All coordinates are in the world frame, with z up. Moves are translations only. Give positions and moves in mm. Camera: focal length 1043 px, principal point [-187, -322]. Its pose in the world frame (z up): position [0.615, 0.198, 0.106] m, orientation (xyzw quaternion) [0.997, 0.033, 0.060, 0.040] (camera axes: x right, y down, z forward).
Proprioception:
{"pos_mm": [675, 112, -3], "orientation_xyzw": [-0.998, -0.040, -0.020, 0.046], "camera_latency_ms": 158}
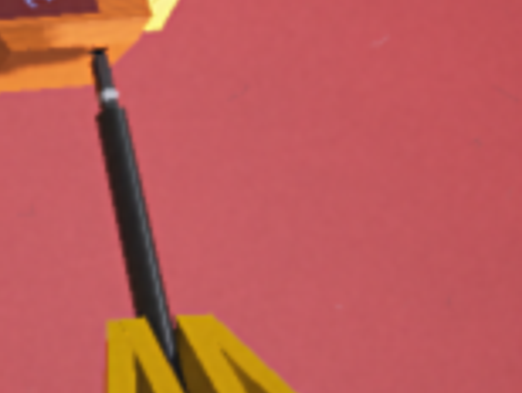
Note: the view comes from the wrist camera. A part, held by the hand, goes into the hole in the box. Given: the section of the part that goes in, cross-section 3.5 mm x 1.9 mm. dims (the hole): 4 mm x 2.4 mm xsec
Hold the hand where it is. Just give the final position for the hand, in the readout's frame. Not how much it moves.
[675, 112, -3]
